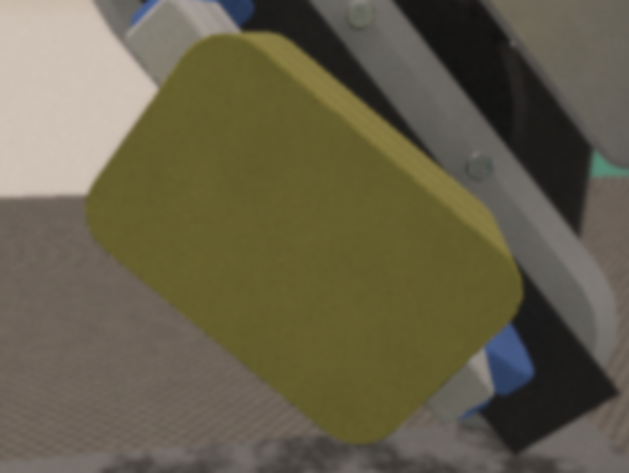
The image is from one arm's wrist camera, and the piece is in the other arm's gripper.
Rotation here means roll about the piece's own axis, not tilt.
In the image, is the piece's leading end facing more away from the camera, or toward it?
Toward
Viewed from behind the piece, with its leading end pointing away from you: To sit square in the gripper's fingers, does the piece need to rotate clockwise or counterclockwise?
Counterclockwise
